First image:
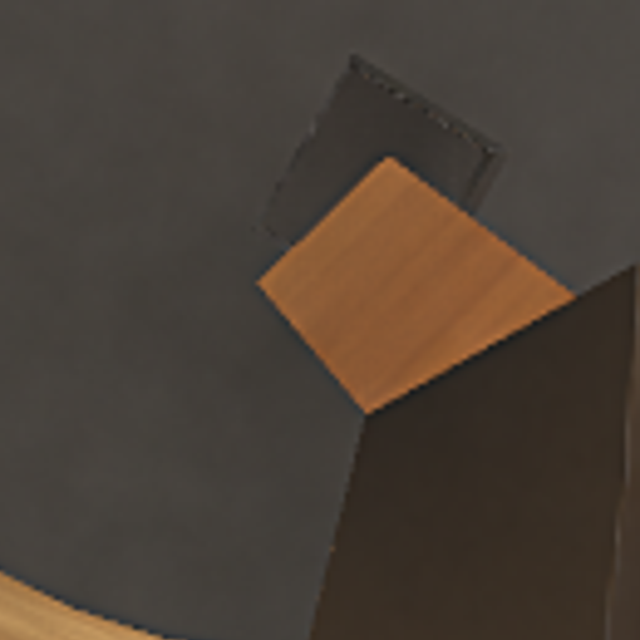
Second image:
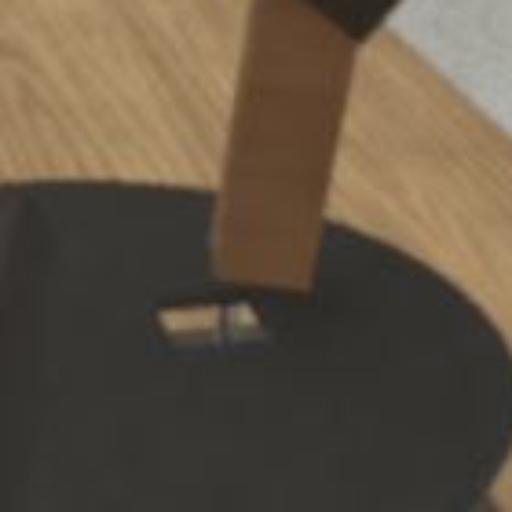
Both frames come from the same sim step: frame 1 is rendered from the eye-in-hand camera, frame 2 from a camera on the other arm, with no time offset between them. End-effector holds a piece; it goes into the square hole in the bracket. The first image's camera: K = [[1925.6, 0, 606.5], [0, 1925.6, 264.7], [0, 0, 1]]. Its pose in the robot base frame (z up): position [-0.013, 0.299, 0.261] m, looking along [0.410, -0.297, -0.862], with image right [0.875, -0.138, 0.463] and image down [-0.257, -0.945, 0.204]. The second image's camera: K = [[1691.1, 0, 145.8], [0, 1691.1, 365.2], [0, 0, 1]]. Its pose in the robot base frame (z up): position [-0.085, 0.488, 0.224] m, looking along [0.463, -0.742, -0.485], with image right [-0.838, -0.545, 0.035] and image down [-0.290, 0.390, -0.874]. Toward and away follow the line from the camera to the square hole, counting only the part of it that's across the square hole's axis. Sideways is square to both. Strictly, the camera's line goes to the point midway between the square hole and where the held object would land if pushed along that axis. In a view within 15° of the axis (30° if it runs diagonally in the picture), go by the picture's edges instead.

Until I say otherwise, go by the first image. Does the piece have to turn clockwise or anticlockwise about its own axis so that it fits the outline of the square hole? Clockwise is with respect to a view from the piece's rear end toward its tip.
anticlockwise

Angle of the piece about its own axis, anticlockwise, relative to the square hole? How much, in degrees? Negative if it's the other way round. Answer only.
-15

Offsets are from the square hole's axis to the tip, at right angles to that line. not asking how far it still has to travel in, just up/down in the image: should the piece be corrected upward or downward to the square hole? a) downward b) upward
b

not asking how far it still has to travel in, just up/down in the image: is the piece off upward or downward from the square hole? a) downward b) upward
a

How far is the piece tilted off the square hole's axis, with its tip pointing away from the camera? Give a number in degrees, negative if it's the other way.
2

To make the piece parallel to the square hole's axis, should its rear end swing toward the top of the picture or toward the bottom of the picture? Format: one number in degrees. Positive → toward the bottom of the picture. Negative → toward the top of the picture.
-5

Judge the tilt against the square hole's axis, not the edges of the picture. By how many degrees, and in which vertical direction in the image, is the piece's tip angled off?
5° up
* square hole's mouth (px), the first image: (384, 190)
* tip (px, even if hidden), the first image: (380, 277)
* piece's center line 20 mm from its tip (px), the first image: (447, 341)
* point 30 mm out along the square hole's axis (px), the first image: (511, 250)
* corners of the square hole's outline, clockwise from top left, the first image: (356, 66), (499, 155), (410, 310), (263, 228)
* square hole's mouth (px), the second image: (214, 315)
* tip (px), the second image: (258, 265)
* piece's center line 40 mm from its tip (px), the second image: (297, 51)
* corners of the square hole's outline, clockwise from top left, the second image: (152, 297), (247, 289), (278, 334), (179, 343)
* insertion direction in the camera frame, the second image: [-0.03, 0.87, 0.48]
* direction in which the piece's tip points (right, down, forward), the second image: [-0.13, 0.86, 0.49]
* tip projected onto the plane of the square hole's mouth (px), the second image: (254, 312)
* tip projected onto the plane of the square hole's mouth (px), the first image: (346, 257)
